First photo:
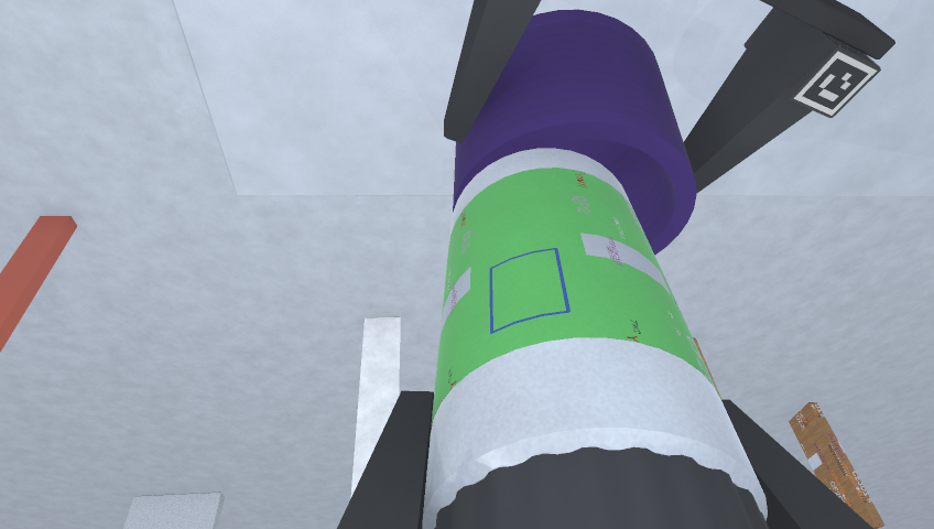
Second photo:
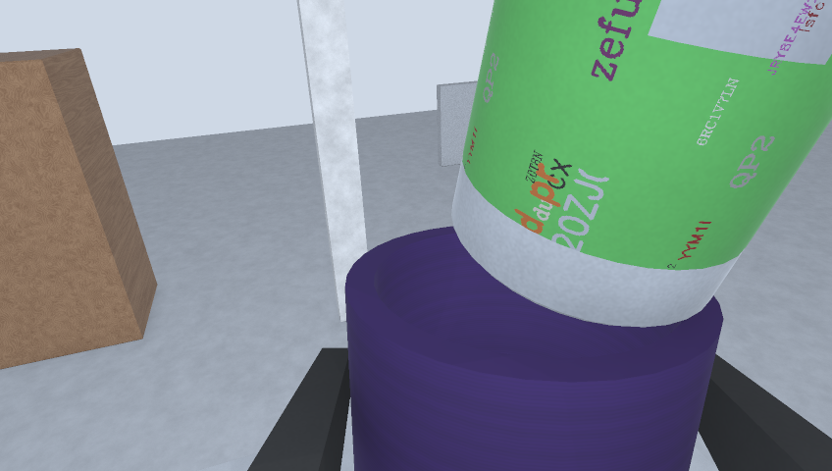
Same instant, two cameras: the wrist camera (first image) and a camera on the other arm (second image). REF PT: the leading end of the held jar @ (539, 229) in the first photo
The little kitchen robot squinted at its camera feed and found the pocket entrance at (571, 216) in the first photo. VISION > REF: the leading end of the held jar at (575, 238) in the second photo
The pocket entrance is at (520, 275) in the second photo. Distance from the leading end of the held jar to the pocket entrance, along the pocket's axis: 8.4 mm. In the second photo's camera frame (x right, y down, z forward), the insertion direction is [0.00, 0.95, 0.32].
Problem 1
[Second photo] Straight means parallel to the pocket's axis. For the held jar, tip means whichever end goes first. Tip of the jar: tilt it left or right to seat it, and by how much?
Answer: Right by 12°
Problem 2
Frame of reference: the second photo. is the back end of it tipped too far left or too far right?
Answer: right
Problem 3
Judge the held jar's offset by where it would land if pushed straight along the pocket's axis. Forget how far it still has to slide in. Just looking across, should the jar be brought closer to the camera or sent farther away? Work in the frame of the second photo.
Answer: closer
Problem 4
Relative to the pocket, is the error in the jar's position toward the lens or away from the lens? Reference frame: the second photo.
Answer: Away from the lens
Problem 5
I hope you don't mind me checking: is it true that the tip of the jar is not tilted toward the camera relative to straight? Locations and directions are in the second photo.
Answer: Yes
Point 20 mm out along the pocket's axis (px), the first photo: (577, 266)
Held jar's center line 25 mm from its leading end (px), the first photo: (547, 276)
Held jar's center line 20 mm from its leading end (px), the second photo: (607, 156)
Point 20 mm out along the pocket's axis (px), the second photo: (527, 188)
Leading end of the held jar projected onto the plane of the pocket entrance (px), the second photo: (571, 274)
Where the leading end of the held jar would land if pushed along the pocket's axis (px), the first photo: (538, 209)
